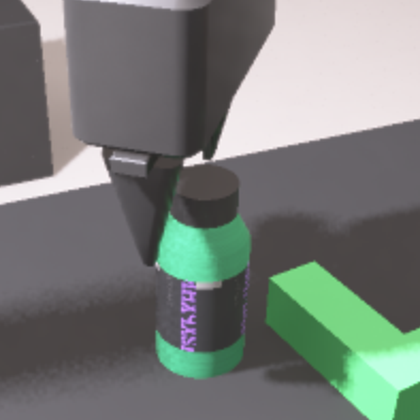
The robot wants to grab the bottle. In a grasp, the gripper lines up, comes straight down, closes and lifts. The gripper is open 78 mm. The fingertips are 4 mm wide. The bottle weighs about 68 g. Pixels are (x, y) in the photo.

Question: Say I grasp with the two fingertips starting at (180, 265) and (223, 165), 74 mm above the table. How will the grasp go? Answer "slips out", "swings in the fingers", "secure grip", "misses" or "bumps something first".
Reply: secure grip
